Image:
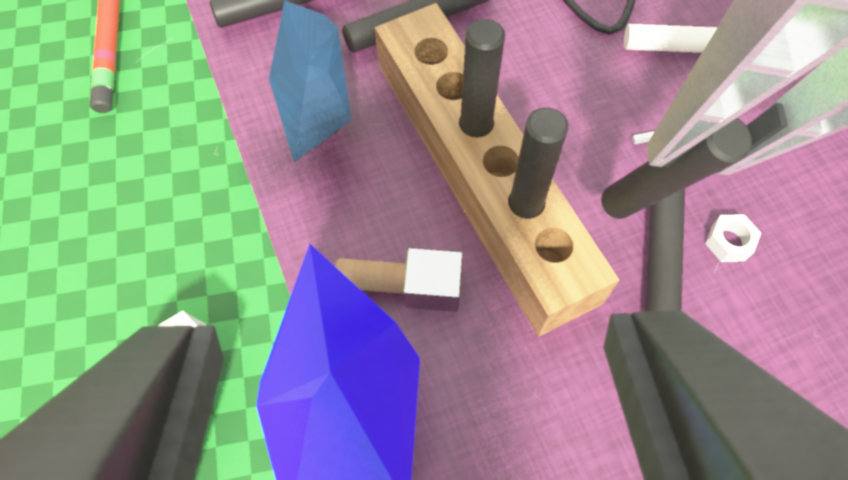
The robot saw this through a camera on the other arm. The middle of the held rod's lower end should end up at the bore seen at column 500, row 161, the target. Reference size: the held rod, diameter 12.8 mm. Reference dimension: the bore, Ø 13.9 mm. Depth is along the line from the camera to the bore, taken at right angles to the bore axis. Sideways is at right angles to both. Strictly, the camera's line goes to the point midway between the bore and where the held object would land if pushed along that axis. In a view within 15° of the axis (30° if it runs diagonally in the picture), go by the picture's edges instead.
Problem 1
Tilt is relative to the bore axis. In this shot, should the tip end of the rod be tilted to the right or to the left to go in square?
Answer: It should be tilted to the right.
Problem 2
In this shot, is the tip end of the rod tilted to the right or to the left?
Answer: It's tilted to the left.
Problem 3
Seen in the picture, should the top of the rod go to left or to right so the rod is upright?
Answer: left
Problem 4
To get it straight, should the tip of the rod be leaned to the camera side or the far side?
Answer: Lean it 10° to the camera side.
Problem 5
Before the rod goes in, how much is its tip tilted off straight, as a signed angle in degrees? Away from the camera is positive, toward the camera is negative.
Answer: +10°
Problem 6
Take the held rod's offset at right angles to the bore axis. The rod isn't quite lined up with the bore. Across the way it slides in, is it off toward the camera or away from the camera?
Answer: toward
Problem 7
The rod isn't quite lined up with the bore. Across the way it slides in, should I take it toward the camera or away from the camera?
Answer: away
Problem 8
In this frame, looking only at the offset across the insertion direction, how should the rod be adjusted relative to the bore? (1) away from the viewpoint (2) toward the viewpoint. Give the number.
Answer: 1
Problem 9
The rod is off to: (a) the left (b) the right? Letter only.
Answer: b
